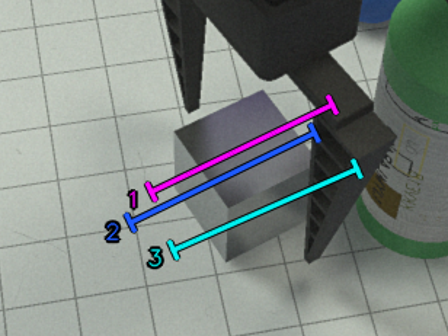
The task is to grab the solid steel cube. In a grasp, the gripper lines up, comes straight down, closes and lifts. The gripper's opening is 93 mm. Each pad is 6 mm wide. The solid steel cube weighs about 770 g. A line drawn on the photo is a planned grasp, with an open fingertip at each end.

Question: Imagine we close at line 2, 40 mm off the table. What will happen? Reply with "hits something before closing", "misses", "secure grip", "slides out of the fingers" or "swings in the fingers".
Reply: secure grip
